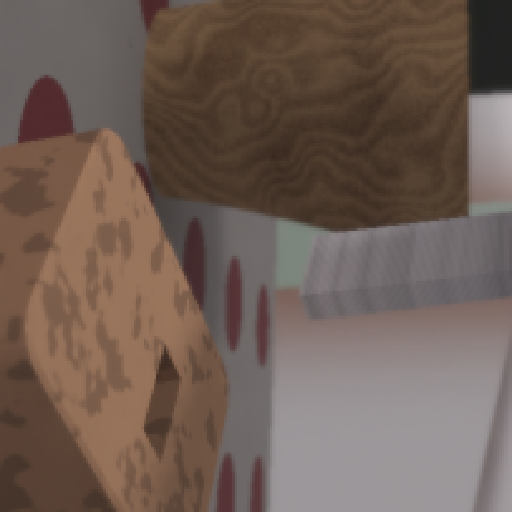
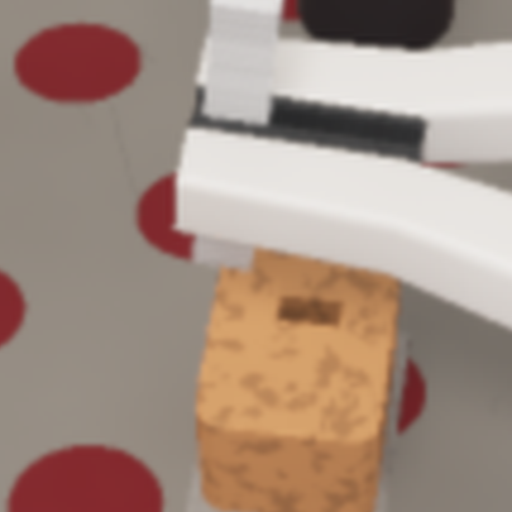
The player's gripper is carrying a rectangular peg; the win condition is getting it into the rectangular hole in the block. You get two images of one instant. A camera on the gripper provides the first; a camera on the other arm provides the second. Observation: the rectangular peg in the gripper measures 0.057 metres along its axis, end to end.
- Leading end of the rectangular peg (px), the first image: (311, 277)
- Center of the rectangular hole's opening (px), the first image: (162, 402)
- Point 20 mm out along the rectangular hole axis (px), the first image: (384, 364)
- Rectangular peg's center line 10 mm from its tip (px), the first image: (411, 265)
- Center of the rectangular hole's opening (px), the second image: (309, 311)
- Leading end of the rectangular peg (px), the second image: (223, 257)
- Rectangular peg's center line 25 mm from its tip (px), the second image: (232, 153)
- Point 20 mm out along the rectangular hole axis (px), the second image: (310, 233)
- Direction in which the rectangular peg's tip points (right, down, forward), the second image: [-0.04, 0.51, 0.86]
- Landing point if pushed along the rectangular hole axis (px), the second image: (225, 303)
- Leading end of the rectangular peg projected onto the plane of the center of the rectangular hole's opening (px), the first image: (186, 298)

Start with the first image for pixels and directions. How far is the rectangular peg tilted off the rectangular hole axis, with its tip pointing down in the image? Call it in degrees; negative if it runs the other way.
-3.1

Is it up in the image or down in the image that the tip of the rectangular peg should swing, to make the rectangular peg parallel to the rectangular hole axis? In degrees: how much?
Down, 3.1°

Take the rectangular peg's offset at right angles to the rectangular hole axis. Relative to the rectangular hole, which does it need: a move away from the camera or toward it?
toward

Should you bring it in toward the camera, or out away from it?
In toward the camera

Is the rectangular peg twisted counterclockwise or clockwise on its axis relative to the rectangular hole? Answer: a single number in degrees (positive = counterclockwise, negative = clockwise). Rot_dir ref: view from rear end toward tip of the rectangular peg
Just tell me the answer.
0.0

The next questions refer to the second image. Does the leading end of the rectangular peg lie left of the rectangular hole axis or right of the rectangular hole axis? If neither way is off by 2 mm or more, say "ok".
Left
